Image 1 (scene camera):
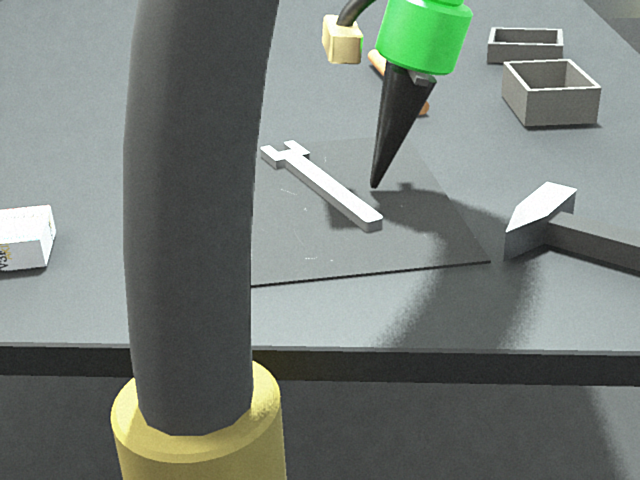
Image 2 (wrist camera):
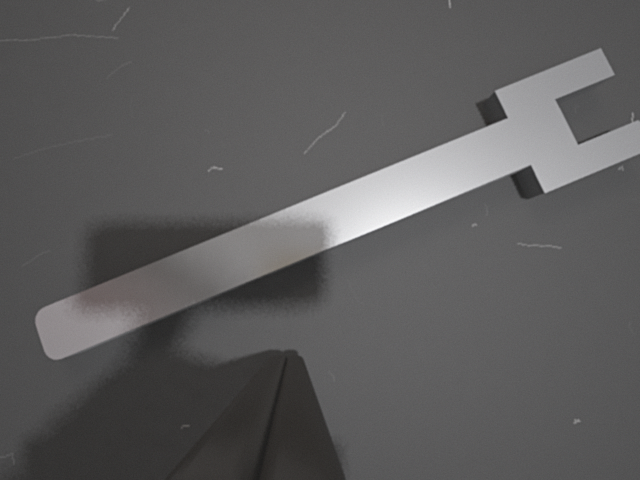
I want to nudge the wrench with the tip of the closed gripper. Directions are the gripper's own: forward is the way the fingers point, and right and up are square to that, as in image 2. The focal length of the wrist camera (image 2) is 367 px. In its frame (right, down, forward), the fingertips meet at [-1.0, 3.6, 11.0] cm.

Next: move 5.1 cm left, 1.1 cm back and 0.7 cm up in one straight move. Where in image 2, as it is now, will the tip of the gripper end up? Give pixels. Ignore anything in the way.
[92, 354]

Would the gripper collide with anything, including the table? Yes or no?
No
